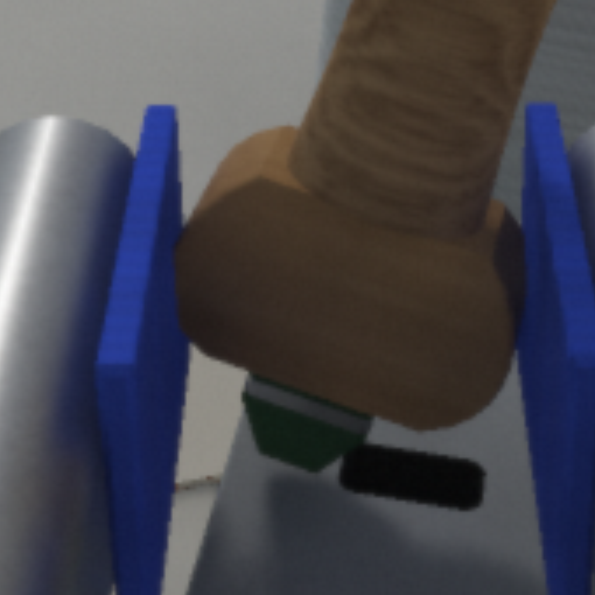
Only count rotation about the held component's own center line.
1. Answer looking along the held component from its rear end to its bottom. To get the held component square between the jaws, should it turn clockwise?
No

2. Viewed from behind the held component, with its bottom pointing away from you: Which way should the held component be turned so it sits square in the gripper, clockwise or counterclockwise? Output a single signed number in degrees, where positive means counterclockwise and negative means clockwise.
12.3

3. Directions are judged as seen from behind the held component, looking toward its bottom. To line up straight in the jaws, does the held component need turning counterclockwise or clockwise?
Counterclockwise

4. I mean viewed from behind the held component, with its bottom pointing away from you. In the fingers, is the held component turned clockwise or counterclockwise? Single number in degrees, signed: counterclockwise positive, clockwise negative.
-12.3
